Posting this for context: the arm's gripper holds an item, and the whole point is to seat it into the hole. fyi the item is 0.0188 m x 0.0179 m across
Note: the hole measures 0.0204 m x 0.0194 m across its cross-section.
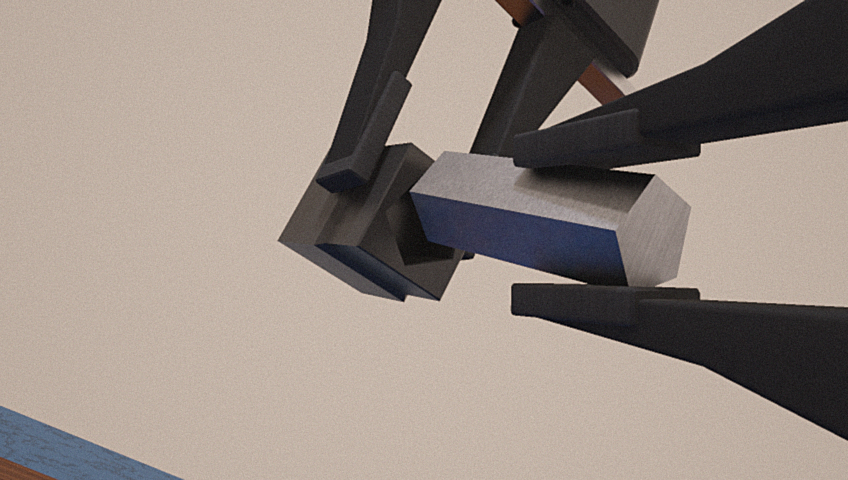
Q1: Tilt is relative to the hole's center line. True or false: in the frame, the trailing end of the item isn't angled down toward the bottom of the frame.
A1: False
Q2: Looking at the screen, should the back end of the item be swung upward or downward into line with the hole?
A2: upward
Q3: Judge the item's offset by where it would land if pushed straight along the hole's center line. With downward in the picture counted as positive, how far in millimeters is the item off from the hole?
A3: -5.5 mm
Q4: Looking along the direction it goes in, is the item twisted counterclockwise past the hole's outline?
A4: Yes.
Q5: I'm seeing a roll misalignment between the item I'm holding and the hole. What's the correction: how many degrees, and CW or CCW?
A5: 5.9° CW
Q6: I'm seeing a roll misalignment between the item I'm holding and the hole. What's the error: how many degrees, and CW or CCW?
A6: 5.9° CCW
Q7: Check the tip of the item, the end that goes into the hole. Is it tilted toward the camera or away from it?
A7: Toward the camera
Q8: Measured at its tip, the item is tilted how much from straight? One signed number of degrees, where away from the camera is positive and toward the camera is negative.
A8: -4.7°
